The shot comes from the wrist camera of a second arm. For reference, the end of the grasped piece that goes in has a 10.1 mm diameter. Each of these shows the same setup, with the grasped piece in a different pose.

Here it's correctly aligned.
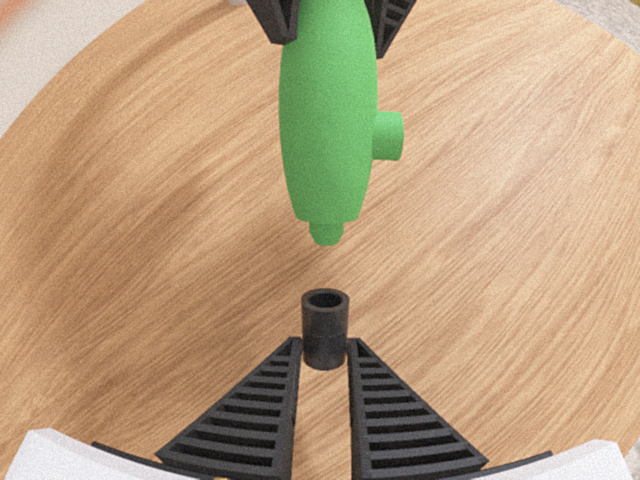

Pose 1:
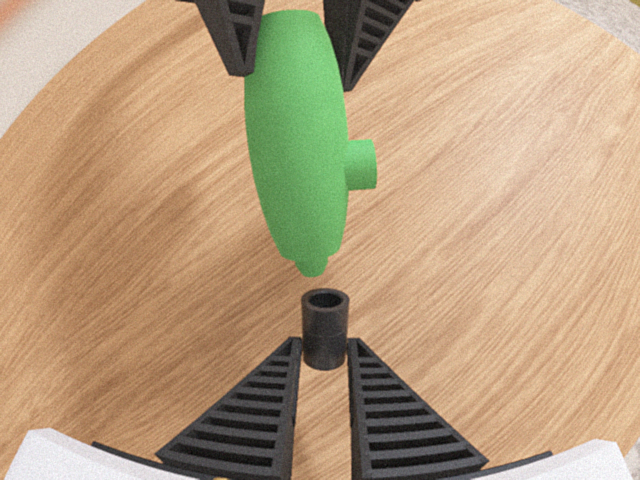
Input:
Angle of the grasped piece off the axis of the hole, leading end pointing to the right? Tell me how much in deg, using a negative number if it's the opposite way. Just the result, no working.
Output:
+5.8

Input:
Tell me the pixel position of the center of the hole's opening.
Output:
x=325, y=299

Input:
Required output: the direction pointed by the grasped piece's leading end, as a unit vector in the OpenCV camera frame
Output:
[0.09, 0.92, 0.38]

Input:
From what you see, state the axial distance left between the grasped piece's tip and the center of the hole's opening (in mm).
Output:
9.3 mm

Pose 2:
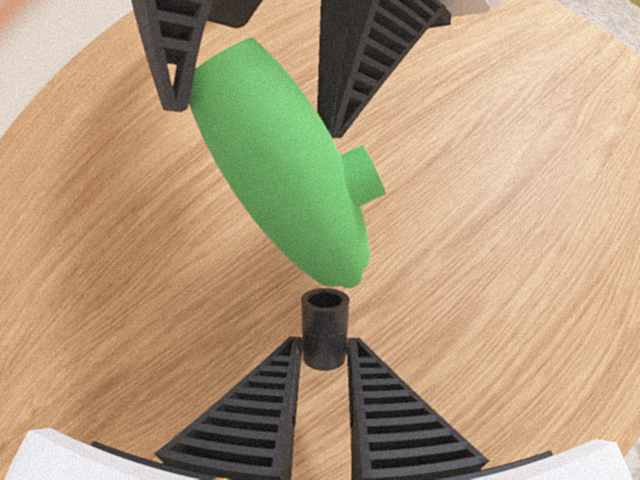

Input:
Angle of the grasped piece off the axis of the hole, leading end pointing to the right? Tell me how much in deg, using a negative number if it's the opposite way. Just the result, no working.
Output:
+25.3

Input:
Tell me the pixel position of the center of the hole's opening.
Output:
x=325, y=299

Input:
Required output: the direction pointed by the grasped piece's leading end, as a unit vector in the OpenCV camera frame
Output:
[0.44, 0.71, 0.55]

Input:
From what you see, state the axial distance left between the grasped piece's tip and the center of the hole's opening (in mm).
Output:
6.2 mm

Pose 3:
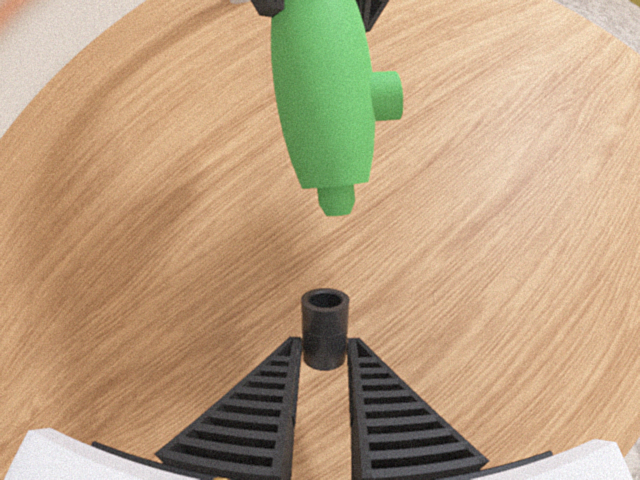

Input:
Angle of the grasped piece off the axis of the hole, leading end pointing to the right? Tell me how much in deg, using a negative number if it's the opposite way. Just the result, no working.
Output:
+7.1

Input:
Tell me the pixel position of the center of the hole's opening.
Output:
x=325, y=299

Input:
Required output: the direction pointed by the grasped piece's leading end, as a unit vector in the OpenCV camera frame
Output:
[0.11, 0.97, 0.21]

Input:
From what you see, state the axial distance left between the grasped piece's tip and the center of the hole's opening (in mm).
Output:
28.5 mm

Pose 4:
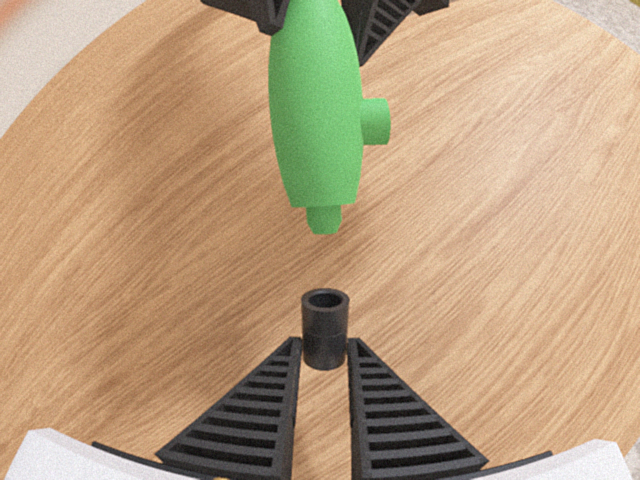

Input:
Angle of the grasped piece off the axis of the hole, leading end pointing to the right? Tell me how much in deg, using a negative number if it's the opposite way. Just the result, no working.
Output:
+4.7

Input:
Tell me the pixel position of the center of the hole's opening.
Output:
x=325, y=299

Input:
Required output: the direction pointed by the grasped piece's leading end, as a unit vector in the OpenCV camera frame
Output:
[0.07, 0.98, 0.16]

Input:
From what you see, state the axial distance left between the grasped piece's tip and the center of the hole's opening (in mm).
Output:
22.3 mm

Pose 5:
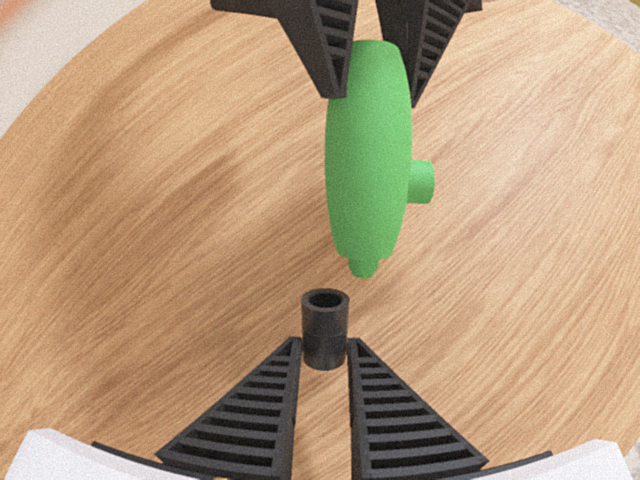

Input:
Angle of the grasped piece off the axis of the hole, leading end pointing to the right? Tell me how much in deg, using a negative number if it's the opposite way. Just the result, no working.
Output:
-0.1

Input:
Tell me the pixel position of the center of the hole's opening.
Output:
x=325, y=299

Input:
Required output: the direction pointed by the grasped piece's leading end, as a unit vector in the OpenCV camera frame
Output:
[-0.02, 0.96, 0.26]

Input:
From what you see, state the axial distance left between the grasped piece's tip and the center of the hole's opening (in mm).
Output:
5.5 mm

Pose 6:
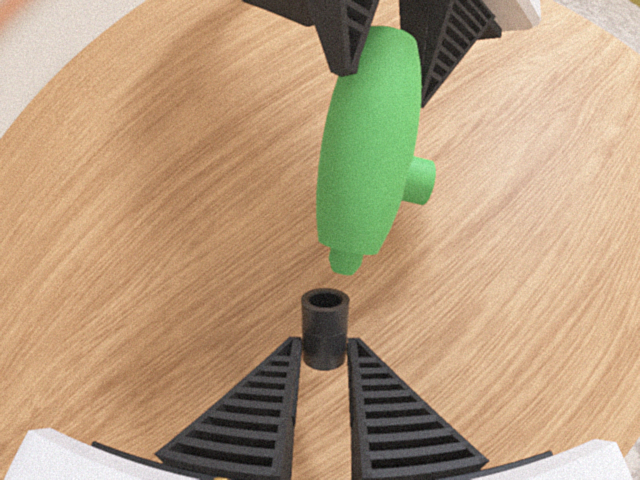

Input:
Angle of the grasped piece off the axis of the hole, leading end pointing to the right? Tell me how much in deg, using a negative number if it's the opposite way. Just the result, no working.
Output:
-9.8

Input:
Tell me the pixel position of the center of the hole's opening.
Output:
x=325, y=299

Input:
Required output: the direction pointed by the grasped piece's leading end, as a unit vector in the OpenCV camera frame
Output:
[-0.19, 0.96, 0.19]

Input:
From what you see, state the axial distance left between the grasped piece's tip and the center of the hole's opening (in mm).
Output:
10.0 mm

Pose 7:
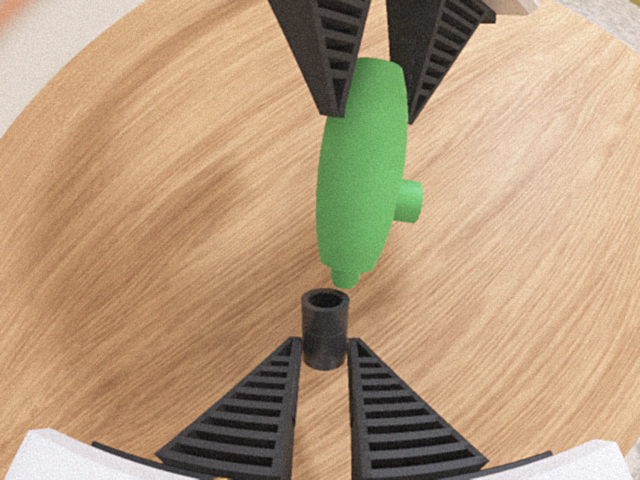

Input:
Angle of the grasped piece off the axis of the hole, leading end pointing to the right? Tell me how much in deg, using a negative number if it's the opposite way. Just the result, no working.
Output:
-6.4

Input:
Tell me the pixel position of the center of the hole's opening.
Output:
x=325, y=299

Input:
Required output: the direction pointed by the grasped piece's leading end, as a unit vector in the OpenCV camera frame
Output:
[-0.12, 0.96, 0.25]

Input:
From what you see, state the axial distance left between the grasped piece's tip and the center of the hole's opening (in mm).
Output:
0.8 mm
